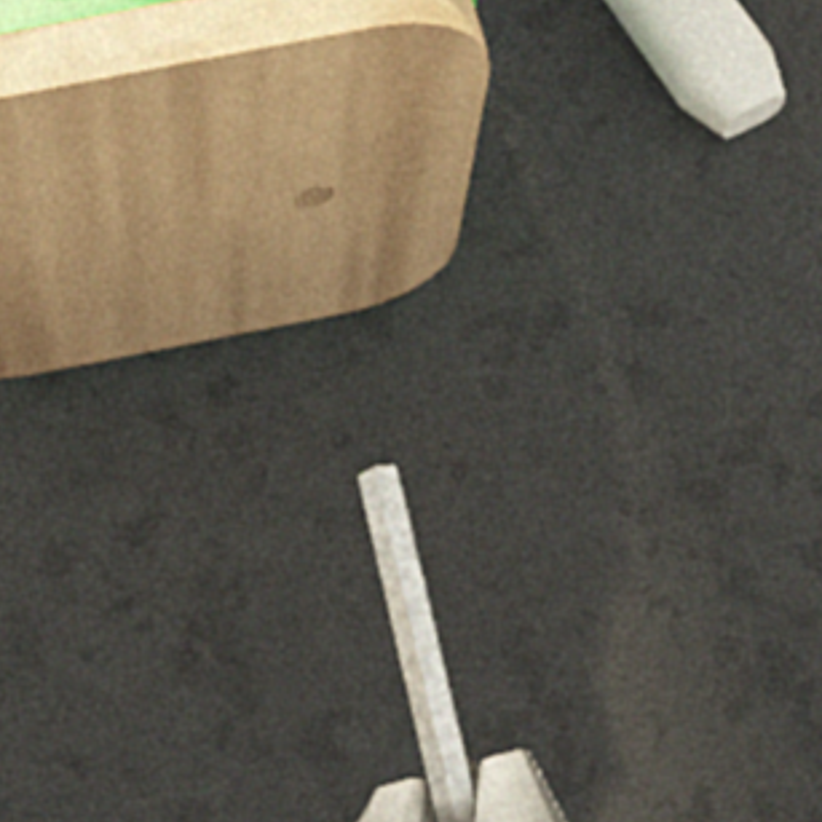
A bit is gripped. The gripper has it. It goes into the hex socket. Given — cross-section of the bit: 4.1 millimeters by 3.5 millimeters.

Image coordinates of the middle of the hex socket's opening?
(313, 197)

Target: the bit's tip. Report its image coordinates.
(378, 472)

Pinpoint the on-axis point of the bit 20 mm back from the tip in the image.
(425, 674)

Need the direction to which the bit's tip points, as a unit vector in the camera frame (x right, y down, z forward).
[-0.18, -0.91, 0.38]

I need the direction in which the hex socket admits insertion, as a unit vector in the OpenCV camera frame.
[-0.20, -0.90, 0.38]

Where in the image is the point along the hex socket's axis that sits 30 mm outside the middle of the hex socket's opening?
(386, 476)

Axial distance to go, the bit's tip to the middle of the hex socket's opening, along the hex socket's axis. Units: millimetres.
28.6 mm

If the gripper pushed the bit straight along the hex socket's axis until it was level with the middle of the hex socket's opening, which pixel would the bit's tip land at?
(310, 209)

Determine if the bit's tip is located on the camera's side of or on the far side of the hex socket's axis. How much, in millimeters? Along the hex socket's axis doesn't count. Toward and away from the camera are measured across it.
2.2 mm to the far side

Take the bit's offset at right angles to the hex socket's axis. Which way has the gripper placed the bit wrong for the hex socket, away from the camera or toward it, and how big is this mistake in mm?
Away from the camera, 2.2 mm.

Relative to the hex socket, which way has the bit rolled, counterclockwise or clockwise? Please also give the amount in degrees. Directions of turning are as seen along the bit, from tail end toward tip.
Can't tell exactly from this view: somewhere between 8 degrees clockwise and 21 degrees counterclockwise. I'd look again from closer, or from another side.
